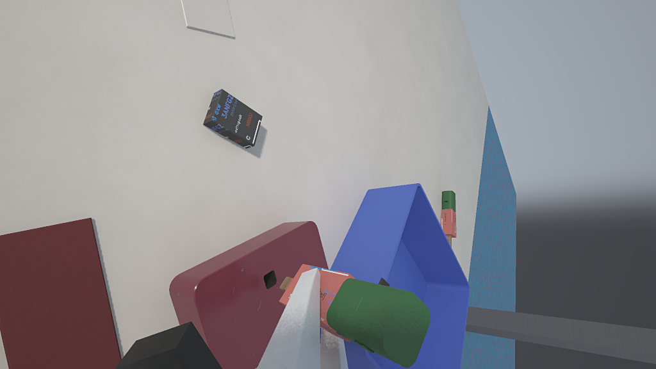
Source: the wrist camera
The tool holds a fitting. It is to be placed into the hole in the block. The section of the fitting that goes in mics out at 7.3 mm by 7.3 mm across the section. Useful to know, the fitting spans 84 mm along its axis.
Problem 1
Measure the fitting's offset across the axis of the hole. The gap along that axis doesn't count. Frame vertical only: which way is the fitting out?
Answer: Toward the bottom
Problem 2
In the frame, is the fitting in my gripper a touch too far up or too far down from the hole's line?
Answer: down
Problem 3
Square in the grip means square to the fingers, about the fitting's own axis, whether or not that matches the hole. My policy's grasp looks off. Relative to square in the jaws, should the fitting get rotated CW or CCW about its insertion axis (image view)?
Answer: CW
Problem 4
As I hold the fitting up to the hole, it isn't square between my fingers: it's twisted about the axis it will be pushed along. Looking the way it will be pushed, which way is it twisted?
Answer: Counterclockwise
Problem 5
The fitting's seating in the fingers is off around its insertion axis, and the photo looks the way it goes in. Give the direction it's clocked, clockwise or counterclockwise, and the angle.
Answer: counterclockwise, 20°
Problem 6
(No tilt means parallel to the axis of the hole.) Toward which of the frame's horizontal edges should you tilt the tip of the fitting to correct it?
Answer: Toward the bottom edge
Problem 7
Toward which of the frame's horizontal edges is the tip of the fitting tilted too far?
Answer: Toward the top edge
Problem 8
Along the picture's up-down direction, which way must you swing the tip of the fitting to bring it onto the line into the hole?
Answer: Downward
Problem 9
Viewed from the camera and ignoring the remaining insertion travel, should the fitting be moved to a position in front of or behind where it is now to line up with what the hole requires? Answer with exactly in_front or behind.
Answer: in_front
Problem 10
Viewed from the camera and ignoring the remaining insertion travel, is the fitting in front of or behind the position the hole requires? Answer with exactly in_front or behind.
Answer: behind
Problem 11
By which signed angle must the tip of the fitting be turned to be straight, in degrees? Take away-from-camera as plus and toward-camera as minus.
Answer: -16°
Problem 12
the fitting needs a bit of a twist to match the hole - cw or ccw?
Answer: cw
